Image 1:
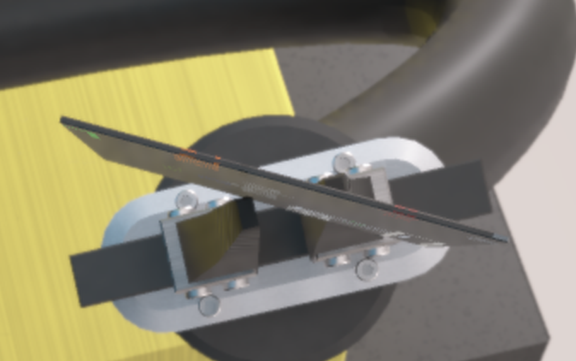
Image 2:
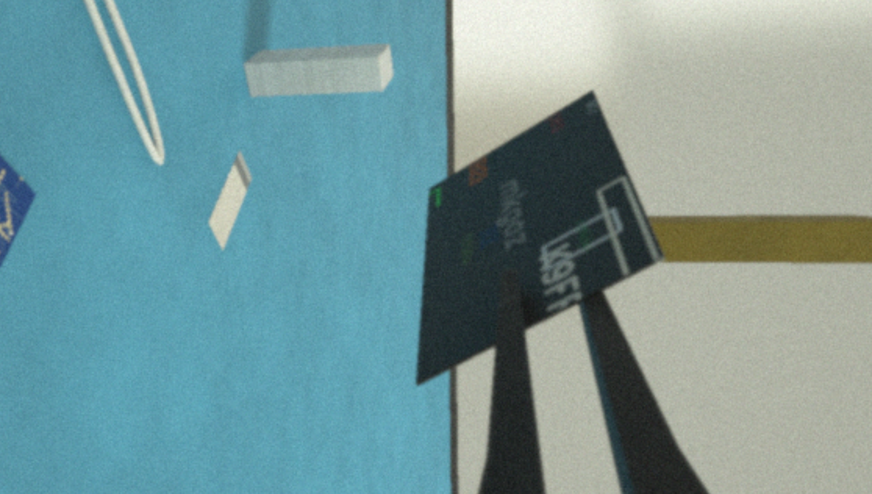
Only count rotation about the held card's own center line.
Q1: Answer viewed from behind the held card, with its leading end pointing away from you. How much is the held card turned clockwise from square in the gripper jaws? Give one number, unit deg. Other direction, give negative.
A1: -28.7
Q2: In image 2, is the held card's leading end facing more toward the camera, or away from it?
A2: away
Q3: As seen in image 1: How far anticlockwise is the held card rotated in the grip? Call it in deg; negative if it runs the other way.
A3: -28.7
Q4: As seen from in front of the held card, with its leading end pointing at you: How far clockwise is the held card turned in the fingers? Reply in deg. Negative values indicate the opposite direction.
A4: 28.7
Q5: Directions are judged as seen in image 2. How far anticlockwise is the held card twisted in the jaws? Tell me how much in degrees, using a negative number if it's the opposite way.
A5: 28.7
